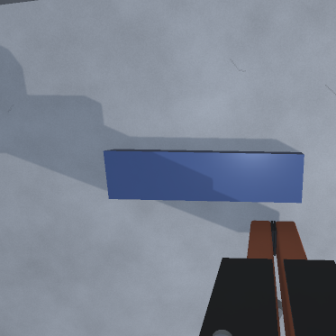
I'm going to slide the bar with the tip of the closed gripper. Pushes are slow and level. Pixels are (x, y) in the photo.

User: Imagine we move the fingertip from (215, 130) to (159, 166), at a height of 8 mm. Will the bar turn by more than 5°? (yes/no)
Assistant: yes
